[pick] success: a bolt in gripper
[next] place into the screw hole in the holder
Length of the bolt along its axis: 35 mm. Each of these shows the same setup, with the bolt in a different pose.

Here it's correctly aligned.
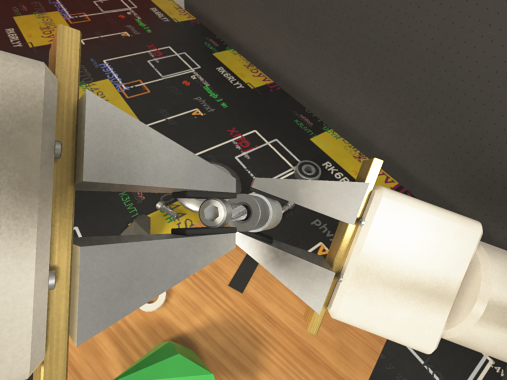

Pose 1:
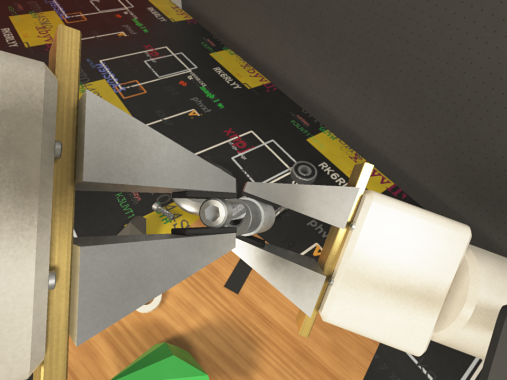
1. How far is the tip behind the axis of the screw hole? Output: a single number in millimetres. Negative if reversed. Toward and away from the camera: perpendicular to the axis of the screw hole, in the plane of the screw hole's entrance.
-4
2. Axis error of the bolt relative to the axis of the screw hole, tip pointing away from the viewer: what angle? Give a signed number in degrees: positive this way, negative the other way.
1
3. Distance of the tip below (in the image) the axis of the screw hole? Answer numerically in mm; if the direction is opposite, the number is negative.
-3
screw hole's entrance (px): [233, 217]
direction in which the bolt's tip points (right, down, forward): [0.26, 0.05, 0.96]

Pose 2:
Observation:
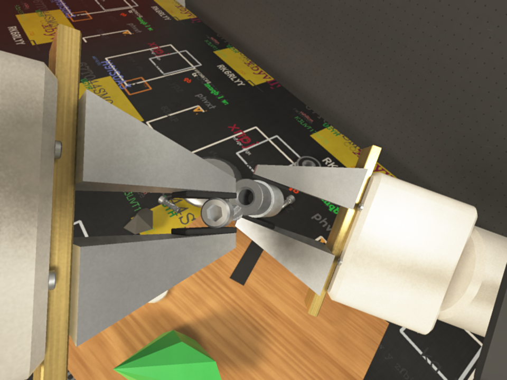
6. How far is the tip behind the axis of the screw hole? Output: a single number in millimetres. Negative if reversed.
2
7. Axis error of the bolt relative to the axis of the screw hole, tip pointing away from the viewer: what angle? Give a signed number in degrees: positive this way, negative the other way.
6
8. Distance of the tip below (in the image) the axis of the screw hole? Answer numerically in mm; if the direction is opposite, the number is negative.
9
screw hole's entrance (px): [245, 197]
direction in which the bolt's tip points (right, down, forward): [0.18, 0.08, 0.98]

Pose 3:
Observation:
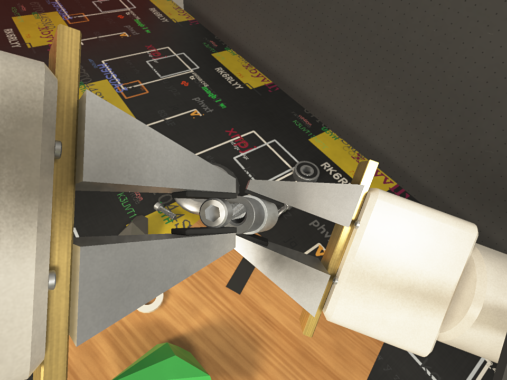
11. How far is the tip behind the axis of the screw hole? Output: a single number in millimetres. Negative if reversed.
-2
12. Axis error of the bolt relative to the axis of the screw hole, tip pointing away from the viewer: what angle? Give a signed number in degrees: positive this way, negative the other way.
2
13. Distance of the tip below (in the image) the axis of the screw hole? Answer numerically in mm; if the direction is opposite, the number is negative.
-2
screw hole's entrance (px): [236, 215]
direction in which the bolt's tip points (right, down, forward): [0.25, 0.04, 0.97]

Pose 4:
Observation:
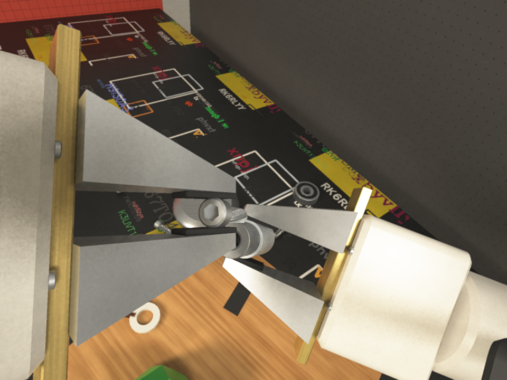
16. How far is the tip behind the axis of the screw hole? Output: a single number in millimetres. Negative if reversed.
-7
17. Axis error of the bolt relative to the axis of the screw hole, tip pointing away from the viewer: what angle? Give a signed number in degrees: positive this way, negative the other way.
0
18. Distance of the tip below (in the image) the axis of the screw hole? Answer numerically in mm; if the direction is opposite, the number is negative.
-12
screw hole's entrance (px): [231, 239]
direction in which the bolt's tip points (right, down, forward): [0.29, 0.13, 0.95]

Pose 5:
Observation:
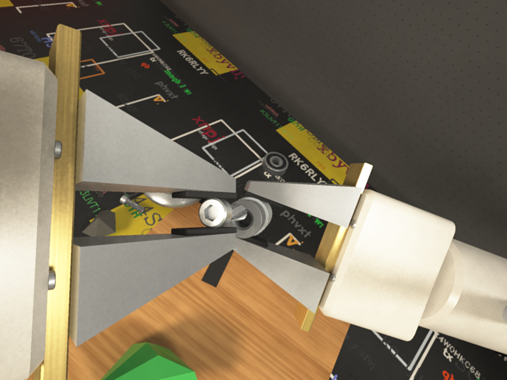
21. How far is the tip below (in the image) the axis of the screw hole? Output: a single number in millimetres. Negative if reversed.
-3
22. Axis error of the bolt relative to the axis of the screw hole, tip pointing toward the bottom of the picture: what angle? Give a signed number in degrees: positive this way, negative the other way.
3
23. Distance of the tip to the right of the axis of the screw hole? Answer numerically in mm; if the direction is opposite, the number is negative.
-1
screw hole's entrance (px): [242, 219]
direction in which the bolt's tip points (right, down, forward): [0.29, 0.07, 0.96]
